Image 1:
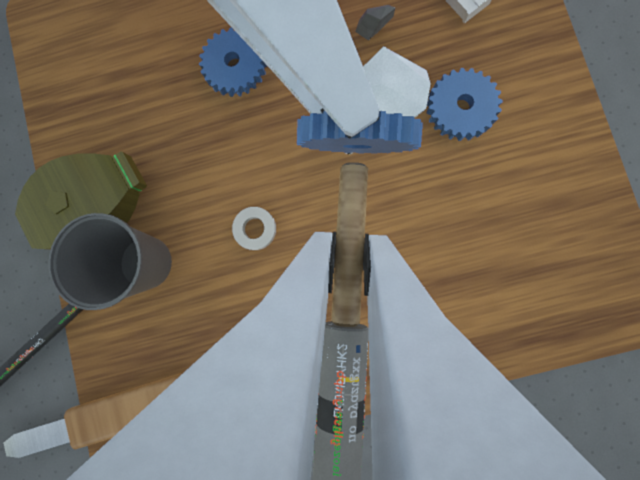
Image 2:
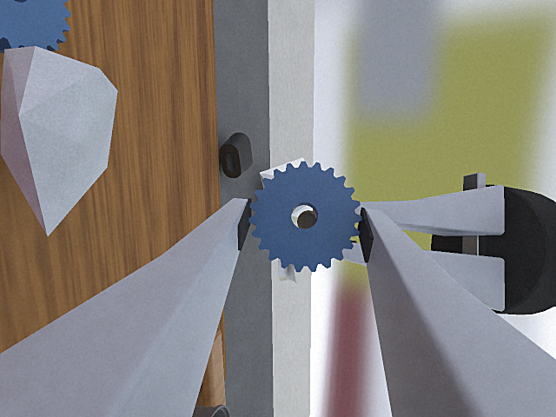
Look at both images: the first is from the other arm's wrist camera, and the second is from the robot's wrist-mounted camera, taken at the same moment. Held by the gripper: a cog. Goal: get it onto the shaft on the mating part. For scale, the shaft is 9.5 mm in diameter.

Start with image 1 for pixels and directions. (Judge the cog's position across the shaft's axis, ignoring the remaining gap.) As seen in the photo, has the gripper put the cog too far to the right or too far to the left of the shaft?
It has put it too far to the right.
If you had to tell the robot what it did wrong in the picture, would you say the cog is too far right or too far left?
I'd say it's too far right.
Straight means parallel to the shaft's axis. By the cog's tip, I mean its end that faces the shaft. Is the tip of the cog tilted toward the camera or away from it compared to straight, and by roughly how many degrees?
Away from the camera, 11°
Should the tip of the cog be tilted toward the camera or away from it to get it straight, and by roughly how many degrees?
Toward the camera, 11°
